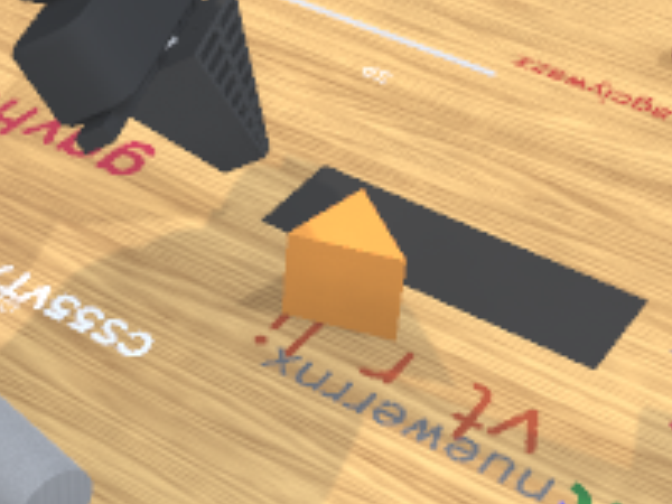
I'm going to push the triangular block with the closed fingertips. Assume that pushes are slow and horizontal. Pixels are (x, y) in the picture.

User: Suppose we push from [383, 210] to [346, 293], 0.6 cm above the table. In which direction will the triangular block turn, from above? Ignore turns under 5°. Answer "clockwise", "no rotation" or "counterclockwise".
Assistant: counterclockwise
